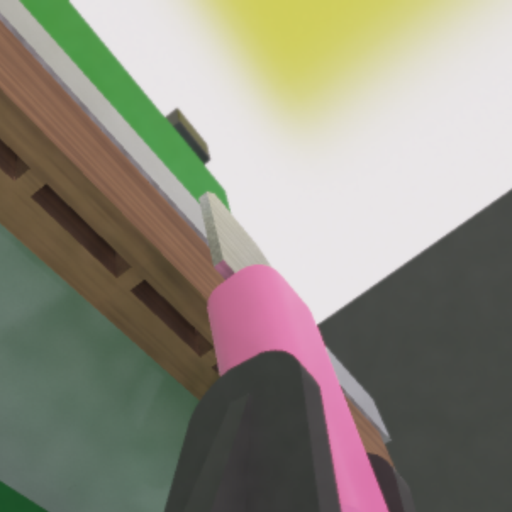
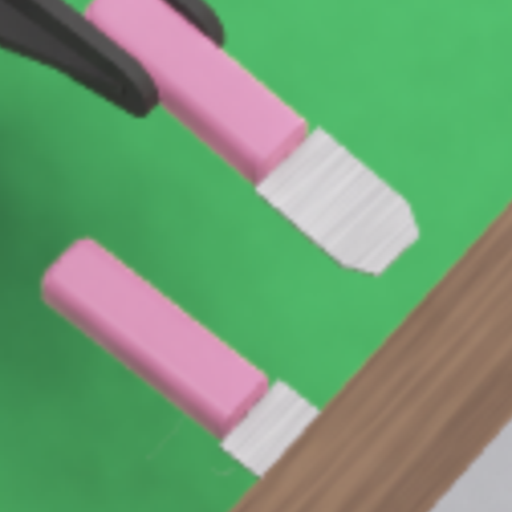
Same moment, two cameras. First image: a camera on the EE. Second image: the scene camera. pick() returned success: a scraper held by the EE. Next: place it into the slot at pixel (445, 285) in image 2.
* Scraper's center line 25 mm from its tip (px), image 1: [249, 275]
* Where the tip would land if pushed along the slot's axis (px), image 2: [423, 274]
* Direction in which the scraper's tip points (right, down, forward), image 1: [-0.19, -0.59, 0.78]
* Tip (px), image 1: [234, 221]
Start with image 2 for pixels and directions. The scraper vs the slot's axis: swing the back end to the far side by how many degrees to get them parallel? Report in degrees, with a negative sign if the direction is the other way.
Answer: -1
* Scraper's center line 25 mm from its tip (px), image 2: [324, 192]
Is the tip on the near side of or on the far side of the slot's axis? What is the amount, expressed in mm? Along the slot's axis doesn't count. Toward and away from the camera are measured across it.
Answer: Near side, 32 mm
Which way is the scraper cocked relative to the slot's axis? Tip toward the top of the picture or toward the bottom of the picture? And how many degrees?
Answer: Down, 3°
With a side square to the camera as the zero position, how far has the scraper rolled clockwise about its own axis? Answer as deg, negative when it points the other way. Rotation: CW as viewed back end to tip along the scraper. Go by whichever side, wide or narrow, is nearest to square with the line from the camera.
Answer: -25
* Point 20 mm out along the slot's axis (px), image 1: [84, 280]
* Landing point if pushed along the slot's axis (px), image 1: [228, 204]
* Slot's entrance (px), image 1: [83, 233]
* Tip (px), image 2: [398, 256]
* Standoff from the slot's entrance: 8 mm
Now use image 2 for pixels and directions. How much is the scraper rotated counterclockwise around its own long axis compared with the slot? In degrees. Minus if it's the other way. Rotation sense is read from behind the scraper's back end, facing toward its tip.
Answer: 0
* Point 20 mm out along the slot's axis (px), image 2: [385, 239]
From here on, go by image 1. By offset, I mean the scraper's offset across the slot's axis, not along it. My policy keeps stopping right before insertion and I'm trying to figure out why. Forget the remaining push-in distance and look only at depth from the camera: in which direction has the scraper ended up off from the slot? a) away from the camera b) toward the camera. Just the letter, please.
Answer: b
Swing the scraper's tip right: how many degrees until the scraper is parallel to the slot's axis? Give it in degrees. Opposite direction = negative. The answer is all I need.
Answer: -1
